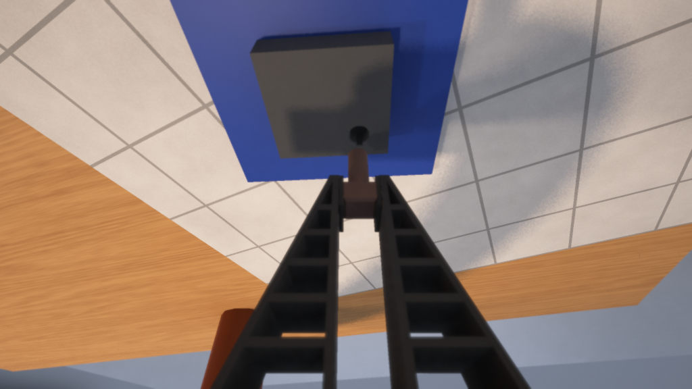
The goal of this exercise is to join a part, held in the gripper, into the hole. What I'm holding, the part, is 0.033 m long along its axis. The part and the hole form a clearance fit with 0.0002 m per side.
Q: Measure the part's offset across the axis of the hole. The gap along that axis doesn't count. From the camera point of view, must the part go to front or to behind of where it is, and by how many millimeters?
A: To front, 5.3 mm
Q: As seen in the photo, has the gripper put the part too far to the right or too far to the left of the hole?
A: It has put it too far to the left.
